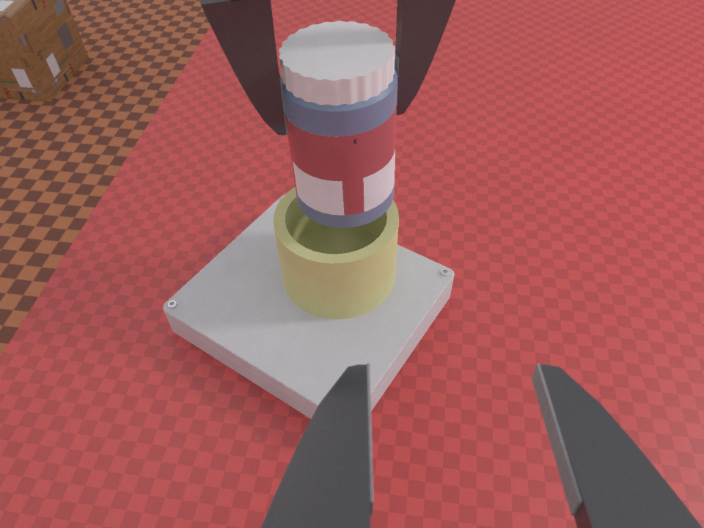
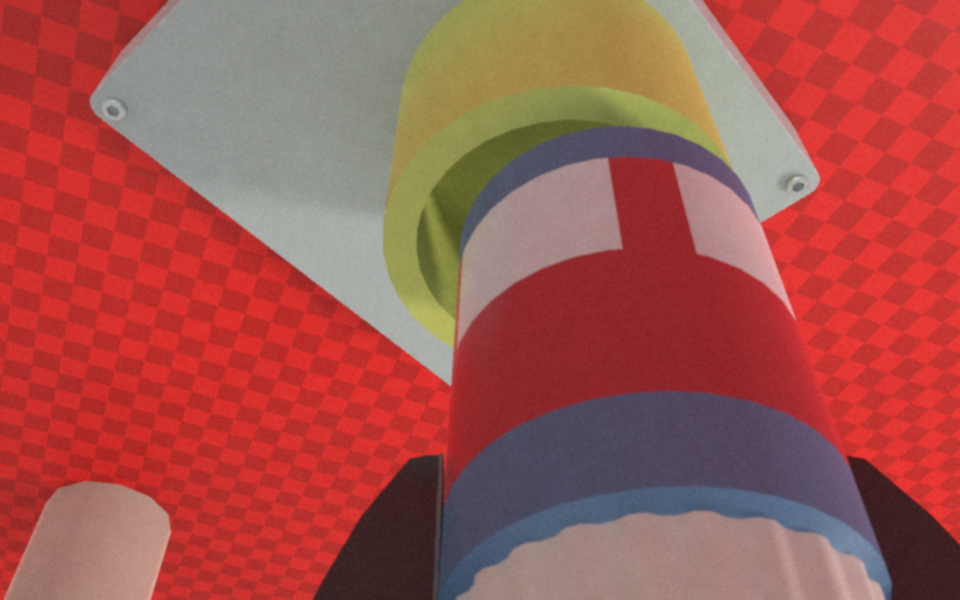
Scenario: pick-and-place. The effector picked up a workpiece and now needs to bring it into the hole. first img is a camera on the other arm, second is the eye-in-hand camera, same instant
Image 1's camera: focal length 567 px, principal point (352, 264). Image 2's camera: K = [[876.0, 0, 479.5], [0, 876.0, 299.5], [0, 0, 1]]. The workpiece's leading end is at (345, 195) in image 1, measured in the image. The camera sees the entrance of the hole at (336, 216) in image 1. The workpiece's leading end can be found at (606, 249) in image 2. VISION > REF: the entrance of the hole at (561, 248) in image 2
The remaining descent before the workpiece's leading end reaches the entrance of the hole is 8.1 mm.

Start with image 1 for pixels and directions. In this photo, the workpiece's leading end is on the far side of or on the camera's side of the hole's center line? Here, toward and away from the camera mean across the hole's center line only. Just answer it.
far side

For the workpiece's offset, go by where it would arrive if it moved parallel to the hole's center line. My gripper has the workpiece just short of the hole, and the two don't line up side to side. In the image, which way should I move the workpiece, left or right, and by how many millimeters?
Left, 5.6 mm

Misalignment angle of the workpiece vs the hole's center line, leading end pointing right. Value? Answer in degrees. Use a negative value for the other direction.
1
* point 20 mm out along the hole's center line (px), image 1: (334, 189)
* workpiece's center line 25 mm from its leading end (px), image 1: (343, 160)
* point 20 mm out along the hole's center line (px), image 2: (569, 317)
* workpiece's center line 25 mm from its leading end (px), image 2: (619, 344)
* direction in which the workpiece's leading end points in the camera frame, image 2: [0.02, -0.66, 0.75]
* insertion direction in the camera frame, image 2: [0.00, -0.66, 0.75]
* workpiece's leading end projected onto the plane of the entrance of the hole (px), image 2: (601, 223)
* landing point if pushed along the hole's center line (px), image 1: (345, 206)

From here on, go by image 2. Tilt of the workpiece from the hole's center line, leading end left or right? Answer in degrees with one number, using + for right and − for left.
1

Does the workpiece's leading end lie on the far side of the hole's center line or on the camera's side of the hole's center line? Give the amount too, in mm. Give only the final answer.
4.7 mm to the camera's side

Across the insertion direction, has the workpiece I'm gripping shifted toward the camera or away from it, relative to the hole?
It has shifted toward the camera.
